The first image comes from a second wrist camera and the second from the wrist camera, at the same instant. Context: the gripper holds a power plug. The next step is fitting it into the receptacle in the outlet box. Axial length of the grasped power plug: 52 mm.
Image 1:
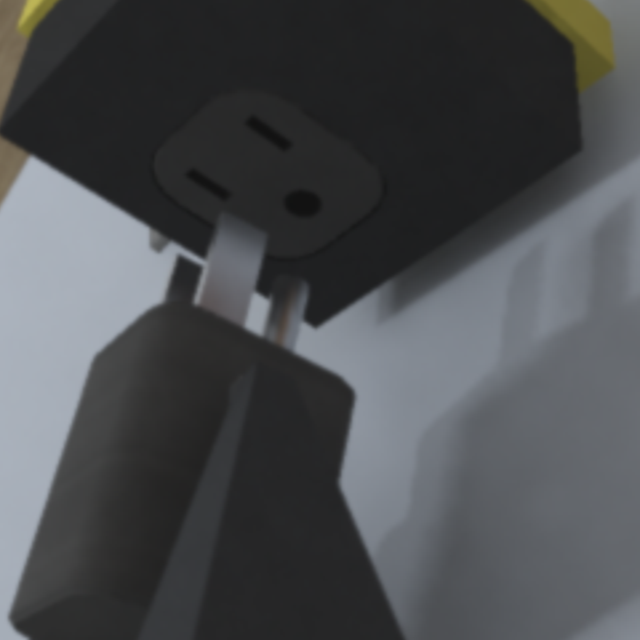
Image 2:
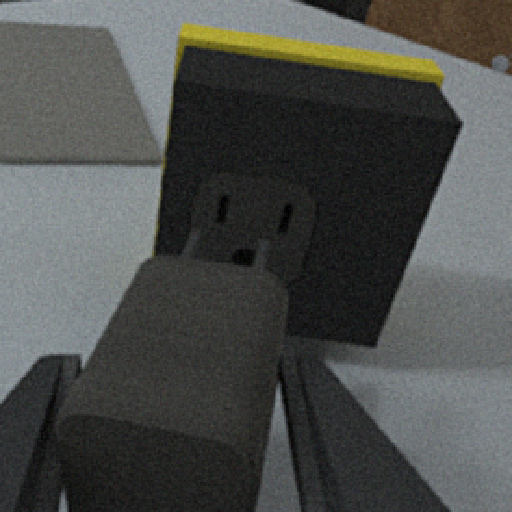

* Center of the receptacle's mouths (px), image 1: (269, 180)
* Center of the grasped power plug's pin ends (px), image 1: (254, 262)
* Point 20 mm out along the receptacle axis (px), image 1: (252, 295)
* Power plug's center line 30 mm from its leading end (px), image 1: (200, 468)
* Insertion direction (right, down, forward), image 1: [0.04, -0.80, 0.60]
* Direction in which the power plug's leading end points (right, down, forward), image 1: [0.15, -0.86, 0.50]
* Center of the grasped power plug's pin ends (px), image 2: (228, 271)
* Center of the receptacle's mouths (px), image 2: (249, 235)
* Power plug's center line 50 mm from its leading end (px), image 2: (156, 486)
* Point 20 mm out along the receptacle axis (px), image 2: (249, 295)
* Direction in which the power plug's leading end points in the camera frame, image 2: [0.25, -0.52, 0.82]
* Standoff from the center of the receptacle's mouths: 11.0 mm
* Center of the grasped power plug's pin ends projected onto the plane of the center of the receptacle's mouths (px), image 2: (230, 240)
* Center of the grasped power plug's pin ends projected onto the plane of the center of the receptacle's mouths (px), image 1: (262, 202)
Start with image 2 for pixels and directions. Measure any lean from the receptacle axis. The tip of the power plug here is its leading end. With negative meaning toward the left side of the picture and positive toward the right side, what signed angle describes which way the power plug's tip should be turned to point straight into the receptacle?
-9°
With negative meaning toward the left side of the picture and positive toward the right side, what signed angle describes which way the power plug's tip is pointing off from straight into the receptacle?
+9°
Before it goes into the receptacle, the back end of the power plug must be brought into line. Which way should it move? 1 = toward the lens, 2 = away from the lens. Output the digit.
2
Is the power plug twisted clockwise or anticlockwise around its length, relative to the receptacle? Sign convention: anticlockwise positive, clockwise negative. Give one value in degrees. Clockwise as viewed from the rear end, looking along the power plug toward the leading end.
7
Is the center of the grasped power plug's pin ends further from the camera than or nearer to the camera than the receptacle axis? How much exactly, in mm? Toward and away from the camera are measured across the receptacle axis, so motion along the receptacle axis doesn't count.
Further, 1.3 mm
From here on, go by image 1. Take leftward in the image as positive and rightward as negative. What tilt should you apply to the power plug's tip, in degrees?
5°
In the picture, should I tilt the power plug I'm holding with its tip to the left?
Yes
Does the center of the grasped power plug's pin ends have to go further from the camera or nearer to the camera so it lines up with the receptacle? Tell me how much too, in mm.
Nearer, 4.1 mm
